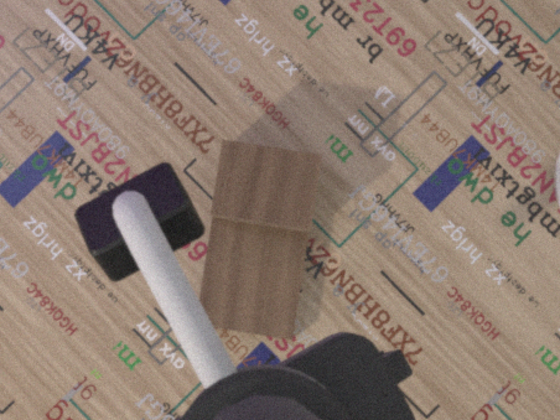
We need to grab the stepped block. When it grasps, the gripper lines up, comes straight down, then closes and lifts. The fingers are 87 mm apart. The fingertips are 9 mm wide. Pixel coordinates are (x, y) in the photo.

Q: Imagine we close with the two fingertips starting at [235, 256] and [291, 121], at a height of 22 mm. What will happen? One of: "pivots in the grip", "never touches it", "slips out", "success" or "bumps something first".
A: success
